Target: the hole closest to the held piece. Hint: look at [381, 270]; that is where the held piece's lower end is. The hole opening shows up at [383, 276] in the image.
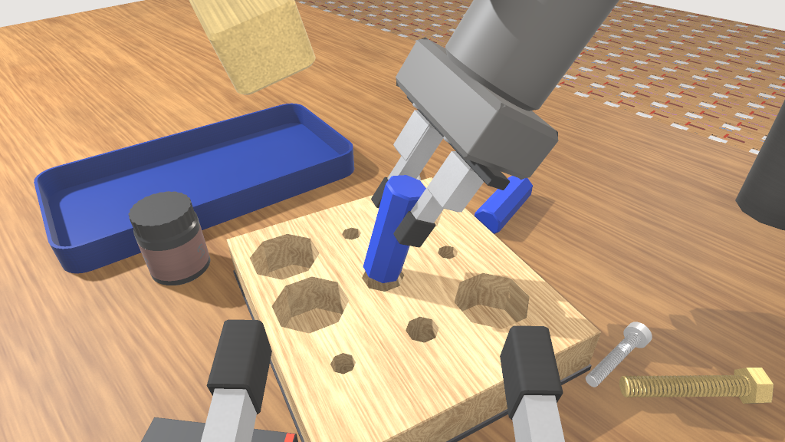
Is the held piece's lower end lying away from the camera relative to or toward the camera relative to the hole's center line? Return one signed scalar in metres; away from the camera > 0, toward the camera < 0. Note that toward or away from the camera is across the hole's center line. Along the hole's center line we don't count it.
0.000
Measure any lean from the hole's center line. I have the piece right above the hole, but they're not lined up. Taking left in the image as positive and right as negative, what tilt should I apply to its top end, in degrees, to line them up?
14°
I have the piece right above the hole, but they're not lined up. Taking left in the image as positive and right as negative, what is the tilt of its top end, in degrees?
-14°
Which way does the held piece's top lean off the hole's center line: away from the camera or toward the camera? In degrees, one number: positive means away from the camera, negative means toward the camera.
0
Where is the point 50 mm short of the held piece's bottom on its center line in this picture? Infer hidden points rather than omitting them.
[400, 208]
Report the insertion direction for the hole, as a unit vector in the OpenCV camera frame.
[0.01, 0.79, 0.61]
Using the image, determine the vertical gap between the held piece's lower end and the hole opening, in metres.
0.005 m
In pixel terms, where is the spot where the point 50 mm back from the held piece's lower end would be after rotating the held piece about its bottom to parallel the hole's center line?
[380, 206]
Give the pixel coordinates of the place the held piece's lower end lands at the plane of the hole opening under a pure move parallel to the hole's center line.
[381, 276]
